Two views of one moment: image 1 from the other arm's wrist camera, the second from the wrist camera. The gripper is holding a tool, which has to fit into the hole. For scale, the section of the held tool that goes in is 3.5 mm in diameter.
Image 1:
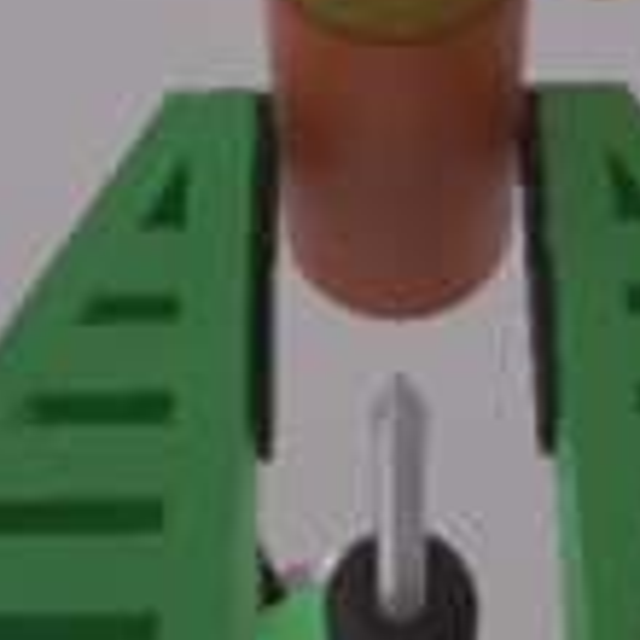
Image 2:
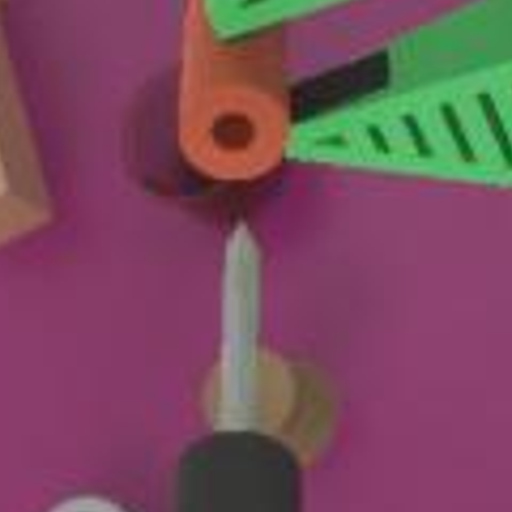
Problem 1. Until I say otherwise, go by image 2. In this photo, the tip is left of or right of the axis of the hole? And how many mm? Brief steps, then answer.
Tip at [242, 222], hole at [233, 133]
Gap along the axis ≈ 18.5 mm
Pushed straight in, it lands at [243, 129]
Its miss has a component of 9.8 px right
Scale that way ≈ 8.36 px/mm
Offset = 9.8 / 8.36 = 1.2 mm
Final answer: 1.2 mm right

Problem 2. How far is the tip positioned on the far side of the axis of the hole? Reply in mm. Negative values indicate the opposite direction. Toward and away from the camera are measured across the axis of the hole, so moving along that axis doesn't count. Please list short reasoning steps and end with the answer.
Image 2: tip at [242, 222], hole at [233, 133]
Image 1: tip at [399, 376], hole at [397, 209]
Let g be the gap along the axis, d the offset away from image 2's camera, and s the offset to the right in image 2
s ≈ 1.2 mm
In image 2 it looks 9.6 mm out along the axis: 0.55 g + 0.84 d = 9.6
In image 1 it looks 10.0 mm out along the axis: 0.48 g - 0.42 d + 0.77 s = 10.0
Solving: g = 18.4 mm, d = -0.6 mm
Final answer: -0.6

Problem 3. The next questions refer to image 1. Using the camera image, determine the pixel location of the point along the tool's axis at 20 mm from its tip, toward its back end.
[400, 504]

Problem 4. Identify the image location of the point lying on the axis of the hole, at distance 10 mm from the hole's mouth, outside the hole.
[398, 292]

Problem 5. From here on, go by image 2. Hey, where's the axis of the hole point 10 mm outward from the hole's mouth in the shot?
[232, 182]

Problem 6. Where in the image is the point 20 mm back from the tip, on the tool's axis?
[240, 340]

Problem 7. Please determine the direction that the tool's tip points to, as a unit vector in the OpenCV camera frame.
[0.02, -0.71, 0.70]

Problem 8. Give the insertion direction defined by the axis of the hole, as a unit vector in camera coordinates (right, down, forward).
[0.02, -0.71, 0.70]

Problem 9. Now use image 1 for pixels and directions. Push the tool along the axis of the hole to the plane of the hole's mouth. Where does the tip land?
[398, 230]

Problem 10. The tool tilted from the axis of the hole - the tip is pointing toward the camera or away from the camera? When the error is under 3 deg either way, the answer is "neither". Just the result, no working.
neither
